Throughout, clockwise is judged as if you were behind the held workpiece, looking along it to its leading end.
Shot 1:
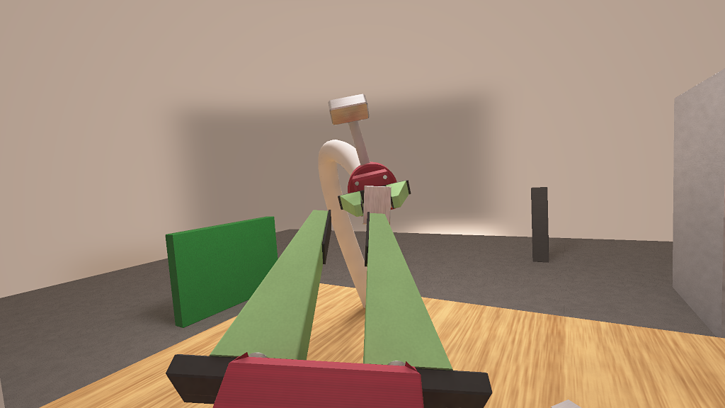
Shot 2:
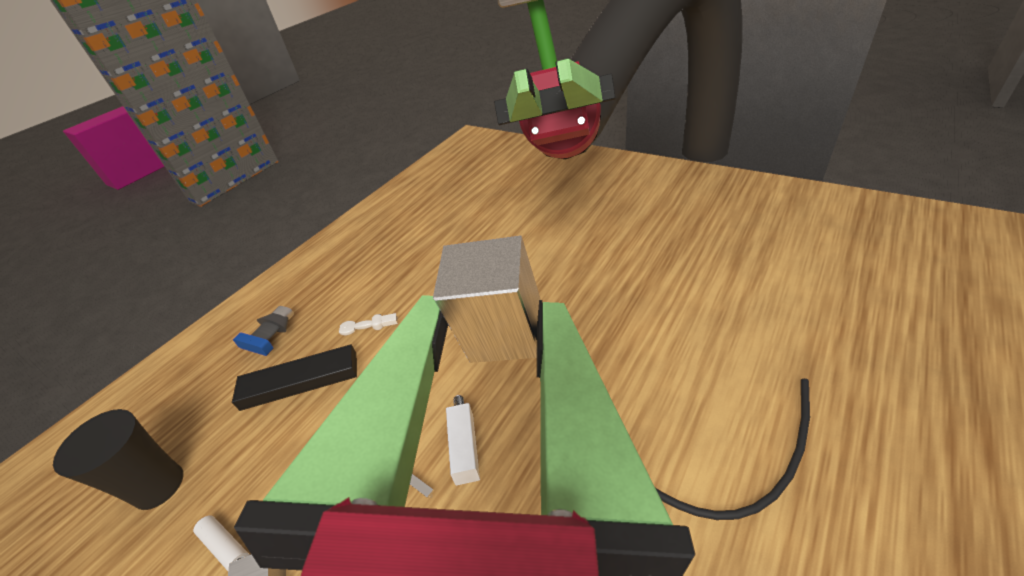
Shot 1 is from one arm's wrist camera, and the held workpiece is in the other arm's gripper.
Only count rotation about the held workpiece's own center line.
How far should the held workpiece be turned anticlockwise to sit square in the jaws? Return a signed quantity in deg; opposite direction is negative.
-14.7

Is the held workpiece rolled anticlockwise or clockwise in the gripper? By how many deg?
14.7 degrees anticlockwise
